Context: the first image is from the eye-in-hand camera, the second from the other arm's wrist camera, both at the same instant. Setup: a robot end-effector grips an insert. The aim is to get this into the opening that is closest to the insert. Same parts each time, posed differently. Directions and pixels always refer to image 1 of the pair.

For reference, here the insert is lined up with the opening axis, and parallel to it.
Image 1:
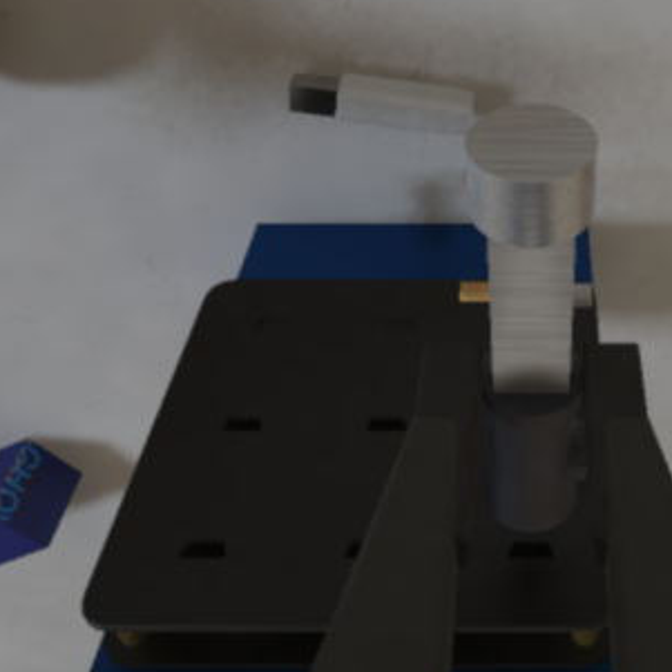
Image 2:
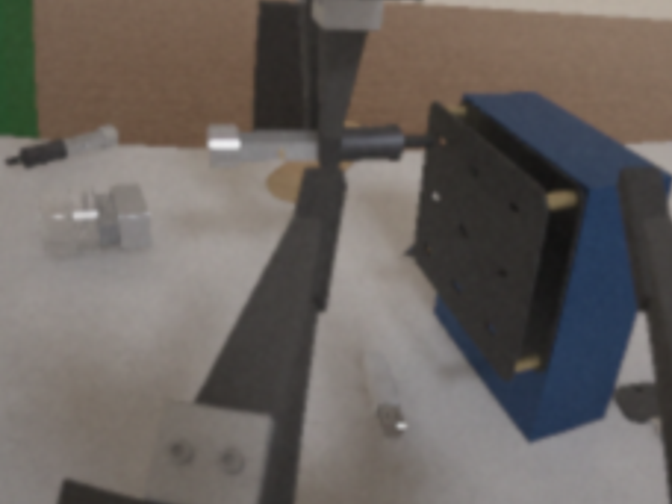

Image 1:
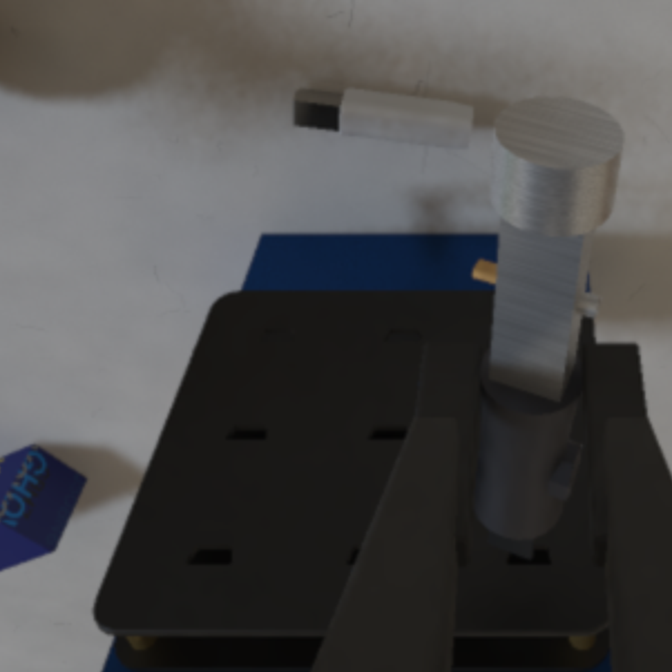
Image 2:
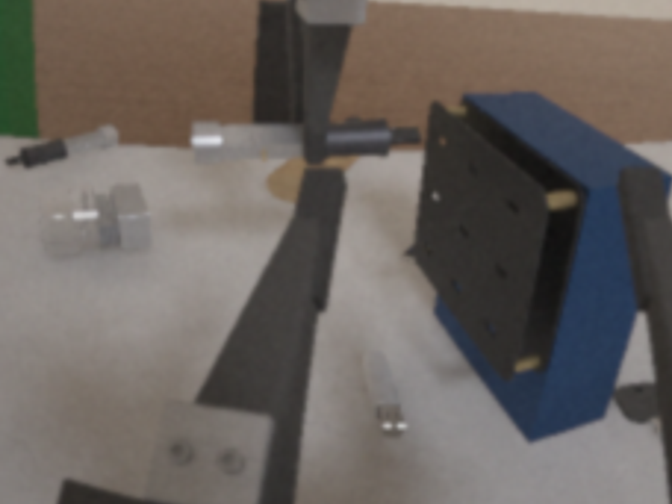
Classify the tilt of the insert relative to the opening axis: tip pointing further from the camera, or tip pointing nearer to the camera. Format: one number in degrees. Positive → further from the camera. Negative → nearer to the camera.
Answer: -3

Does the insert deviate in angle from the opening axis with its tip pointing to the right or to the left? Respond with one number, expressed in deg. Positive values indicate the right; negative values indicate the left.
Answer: -4

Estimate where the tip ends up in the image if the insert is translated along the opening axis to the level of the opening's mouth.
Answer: (513, 575)

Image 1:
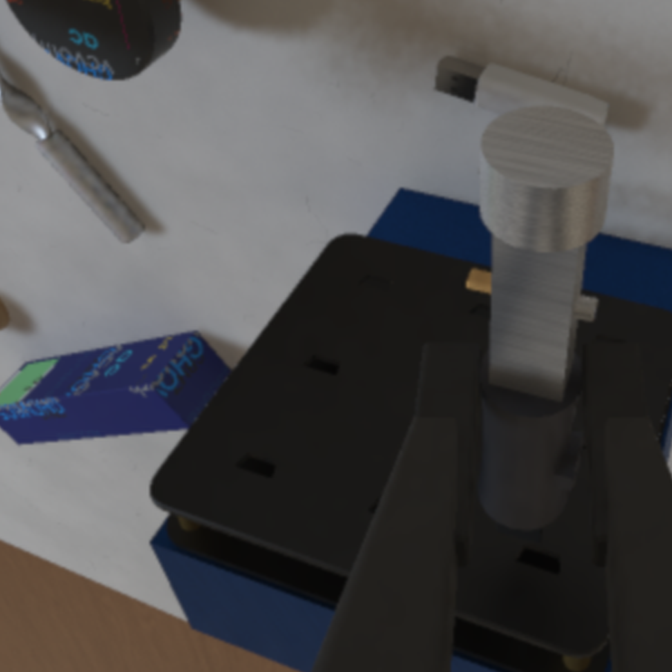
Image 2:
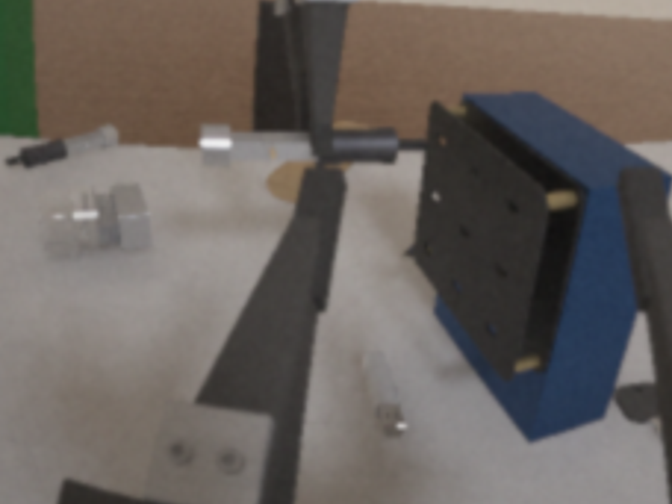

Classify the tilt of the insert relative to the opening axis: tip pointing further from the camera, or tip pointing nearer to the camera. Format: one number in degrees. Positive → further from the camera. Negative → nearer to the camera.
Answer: 1

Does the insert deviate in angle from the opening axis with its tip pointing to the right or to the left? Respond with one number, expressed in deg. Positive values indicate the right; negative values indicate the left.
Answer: -3

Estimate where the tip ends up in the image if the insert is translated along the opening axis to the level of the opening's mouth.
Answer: (520, 552)

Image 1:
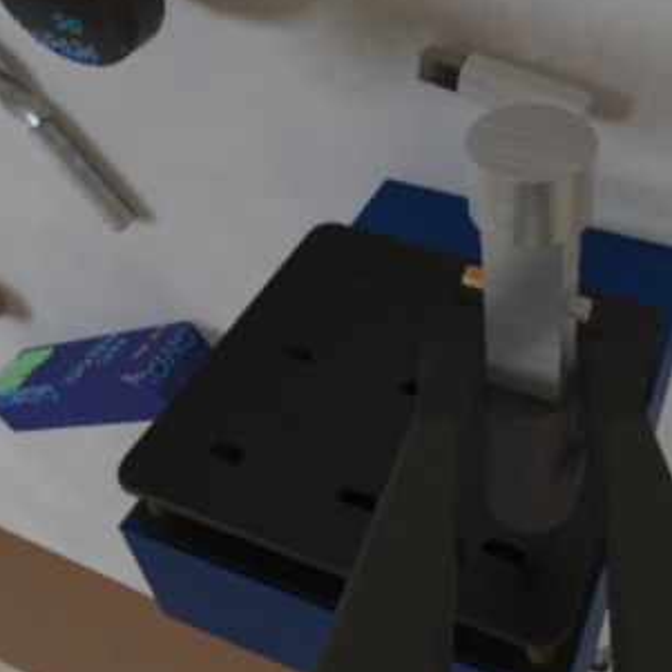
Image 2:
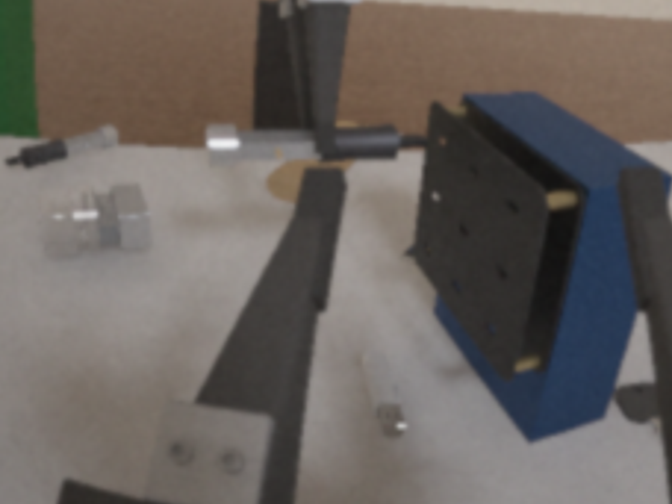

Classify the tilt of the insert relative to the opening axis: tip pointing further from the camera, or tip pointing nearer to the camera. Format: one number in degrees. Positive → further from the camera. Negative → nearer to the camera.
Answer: 0

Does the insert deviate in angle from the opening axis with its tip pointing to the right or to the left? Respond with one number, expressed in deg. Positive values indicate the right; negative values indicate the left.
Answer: 0

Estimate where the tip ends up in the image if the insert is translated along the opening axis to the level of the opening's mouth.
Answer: (531, 548)

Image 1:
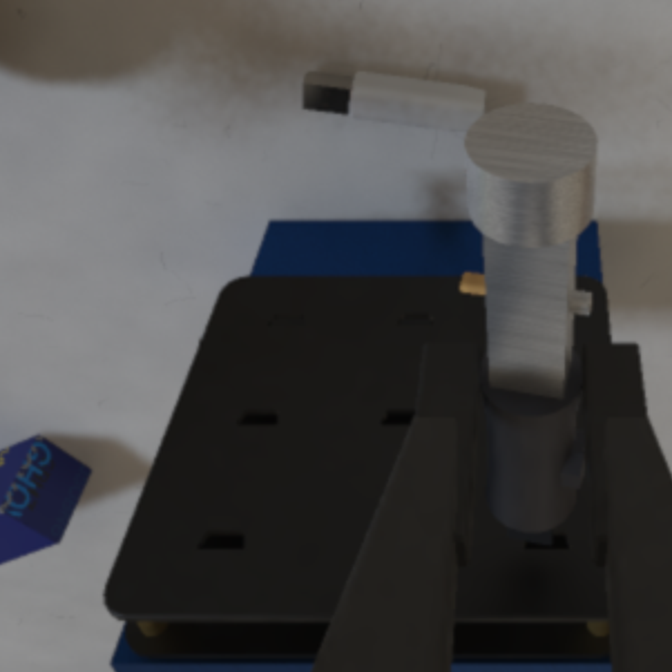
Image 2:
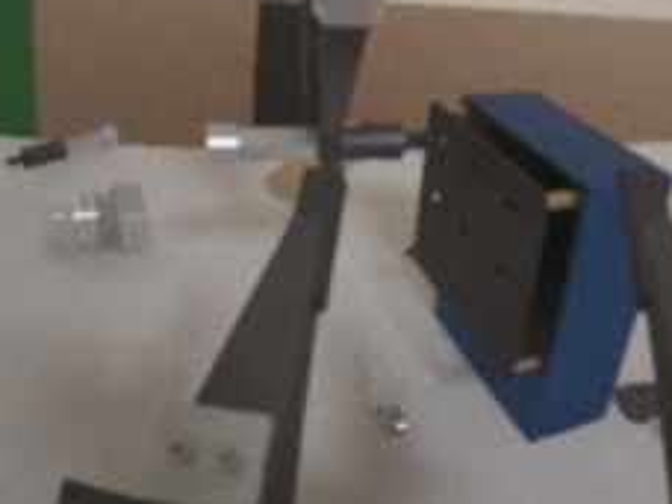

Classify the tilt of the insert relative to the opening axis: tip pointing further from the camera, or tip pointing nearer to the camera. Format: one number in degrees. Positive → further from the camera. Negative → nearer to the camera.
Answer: 0

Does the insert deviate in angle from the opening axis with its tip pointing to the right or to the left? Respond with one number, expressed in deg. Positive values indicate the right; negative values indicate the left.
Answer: 0

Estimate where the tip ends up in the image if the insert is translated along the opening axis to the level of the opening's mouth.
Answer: (531, 550)
